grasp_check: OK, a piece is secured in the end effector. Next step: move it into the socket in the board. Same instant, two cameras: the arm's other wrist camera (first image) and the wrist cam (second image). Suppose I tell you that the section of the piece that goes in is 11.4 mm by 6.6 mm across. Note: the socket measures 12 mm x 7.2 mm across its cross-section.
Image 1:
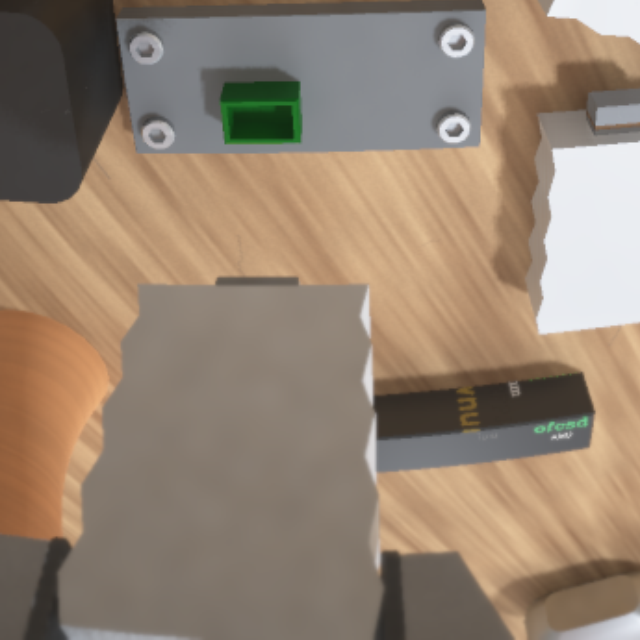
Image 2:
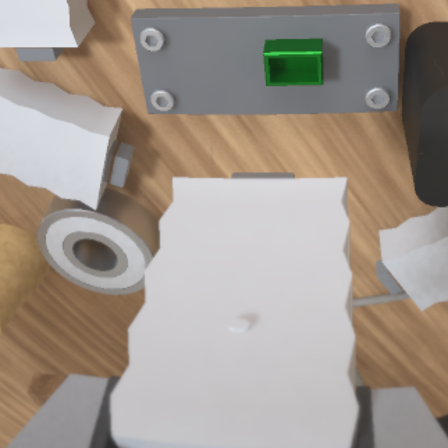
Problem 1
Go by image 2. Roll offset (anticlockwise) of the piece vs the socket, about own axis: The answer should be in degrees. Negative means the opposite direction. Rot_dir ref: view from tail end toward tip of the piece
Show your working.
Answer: Across its tip, its midline runs from (235, 185) to (294, 185)
Matched to the socket, that would run from (235, 185) to (294, 185)
So it's rolled about 0°
Final answer: 0
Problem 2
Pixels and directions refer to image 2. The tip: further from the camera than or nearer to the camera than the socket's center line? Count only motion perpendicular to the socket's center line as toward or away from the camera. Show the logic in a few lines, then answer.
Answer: Image 2: tip at (264, 185), socket at (293, 70)
Image 1: tip at (259, 293), socket at (260, 122)
Let g be the gap along the axis, d the offset away from image 2's camera, and s the offset to the right in image 2
s ≈ -3.5 mm
In image 2 it looks 22.0 mm out along the axis: 0.51 g + 0.86 d + 0.02 s = 22.0
In image 1 it looks 24.0 mm out along the axis: 0.51 g - 0.86 d + 0.05 s = 24.0
Solving: g = 45.3 mm, d = -1.2 mm
Final answer: nearer
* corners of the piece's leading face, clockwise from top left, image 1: (218, 276), (297, 276), (299, 309), (223, 309)
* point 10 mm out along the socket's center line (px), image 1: (255, 151)
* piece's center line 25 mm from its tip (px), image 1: (244, 429)
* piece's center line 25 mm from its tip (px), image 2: (253, 287)
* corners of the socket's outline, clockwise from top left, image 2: (268, 57), (317, 56), (318, 81), (270, 82)
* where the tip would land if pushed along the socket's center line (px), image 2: (279, 64)
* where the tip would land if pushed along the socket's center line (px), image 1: (279, 130)
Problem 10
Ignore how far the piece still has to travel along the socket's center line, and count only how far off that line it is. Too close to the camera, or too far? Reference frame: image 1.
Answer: Too far.
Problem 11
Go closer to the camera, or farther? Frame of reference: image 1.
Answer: Closer.
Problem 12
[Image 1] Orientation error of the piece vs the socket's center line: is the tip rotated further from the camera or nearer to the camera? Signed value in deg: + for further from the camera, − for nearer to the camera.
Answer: 0
